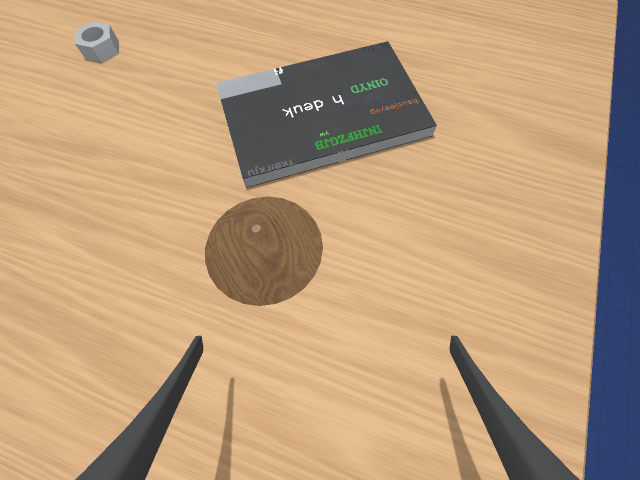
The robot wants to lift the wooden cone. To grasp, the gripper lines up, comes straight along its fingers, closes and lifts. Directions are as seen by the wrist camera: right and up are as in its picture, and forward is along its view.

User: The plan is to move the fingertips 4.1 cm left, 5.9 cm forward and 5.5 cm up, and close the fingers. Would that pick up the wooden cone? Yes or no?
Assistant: No

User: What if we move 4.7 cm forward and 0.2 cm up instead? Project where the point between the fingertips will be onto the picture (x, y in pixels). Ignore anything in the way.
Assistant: [324, 313]

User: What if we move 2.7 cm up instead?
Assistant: [325, 275]

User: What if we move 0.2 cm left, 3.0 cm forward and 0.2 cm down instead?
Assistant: [321, 330]

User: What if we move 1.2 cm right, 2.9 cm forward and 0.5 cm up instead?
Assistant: [349, 315]

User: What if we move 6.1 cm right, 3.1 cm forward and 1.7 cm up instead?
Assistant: [448, 291]
